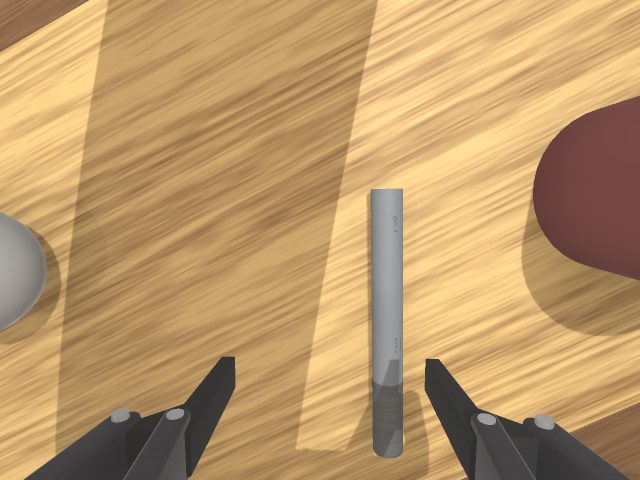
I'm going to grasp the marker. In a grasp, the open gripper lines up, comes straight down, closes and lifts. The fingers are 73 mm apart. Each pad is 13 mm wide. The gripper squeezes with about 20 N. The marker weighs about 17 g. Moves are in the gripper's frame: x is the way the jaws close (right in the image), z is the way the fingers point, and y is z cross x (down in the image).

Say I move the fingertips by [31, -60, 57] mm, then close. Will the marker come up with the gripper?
Yes.

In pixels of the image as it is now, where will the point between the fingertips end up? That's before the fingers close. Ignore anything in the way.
[389, 210]

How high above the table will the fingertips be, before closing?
5 mm

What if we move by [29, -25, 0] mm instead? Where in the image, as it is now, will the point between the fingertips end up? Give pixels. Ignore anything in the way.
[406, 311]

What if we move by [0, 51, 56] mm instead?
[329, 415]

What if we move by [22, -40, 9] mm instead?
[385, 267]

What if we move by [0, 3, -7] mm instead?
[329, 391]
